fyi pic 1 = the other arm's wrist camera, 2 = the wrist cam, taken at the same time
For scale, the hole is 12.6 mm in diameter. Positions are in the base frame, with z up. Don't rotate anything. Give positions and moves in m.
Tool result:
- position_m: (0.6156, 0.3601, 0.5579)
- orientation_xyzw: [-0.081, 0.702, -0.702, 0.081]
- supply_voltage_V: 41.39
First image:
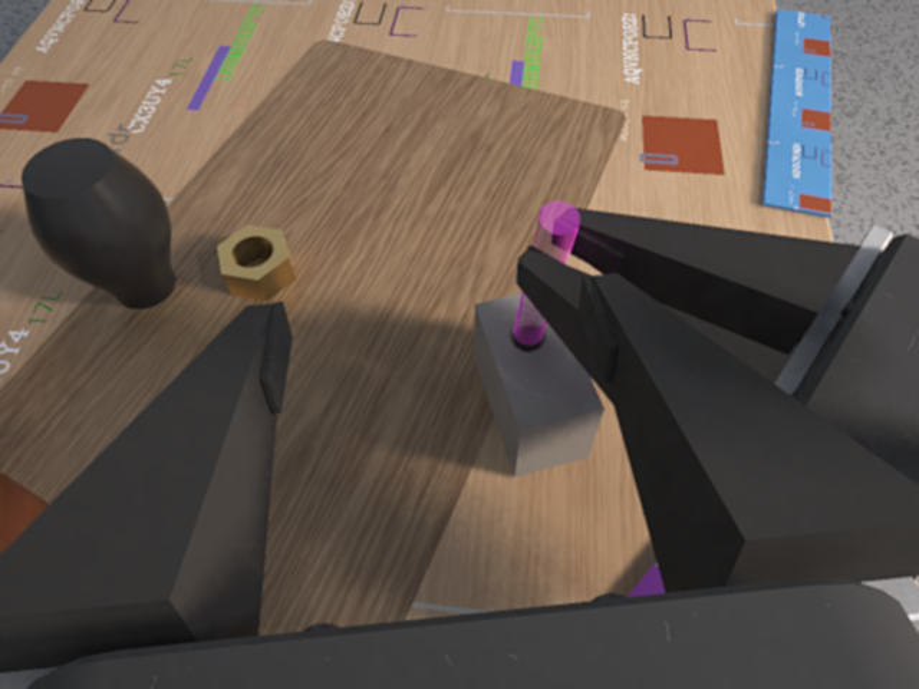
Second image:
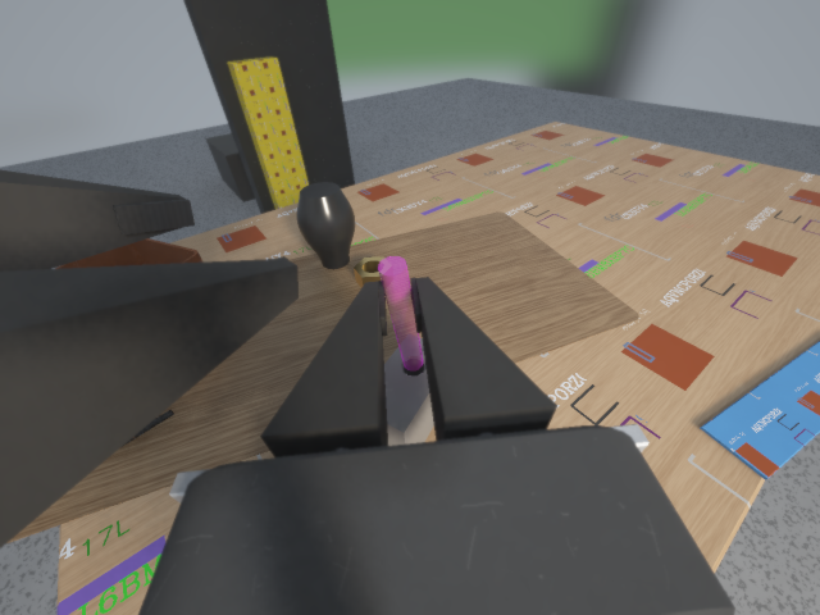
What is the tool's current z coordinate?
0.5579

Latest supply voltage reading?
41.39 V

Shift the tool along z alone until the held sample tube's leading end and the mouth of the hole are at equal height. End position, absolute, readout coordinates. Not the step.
(0.6156, 0.3601, 0.5552)

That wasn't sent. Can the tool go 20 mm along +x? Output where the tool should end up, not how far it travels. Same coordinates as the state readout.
(0.6356, 0.3601, 0.5579)
